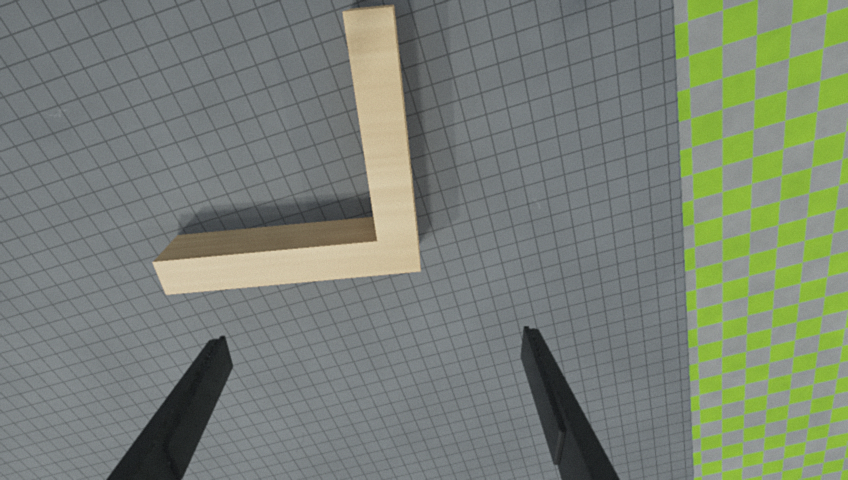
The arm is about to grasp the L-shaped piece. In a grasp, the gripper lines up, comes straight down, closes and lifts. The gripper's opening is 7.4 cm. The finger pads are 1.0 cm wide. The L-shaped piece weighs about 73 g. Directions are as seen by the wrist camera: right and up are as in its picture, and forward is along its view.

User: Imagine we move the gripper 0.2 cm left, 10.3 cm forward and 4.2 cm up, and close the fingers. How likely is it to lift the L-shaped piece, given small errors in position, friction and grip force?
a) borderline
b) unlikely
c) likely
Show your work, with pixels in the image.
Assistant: Open fingertips: [314, 209] and [471, 205]
Their height above the table: 2.4 cm
Way in: clear.
The fingers overlap it by 0.4 cm from their tips.
Width at the pads: 1.9 cm
Once gripped, the pads press on it head-on.
Weight: about 73 g
Center of mass: [331, 202], 3.1 cm horizontally from the middle of where it's gripped
The pads can hold that.
Answer: c
